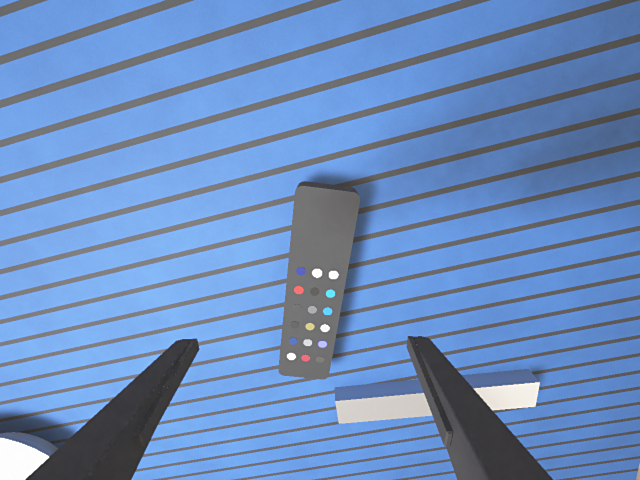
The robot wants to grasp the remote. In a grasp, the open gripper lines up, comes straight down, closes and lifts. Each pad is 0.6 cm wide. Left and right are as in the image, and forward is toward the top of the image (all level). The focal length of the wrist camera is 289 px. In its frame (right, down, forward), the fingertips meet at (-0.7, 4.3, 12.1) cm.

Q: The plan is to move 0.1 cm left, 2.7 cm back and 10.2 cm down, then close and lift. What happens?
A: It's held firmly, and lifts cleanly.
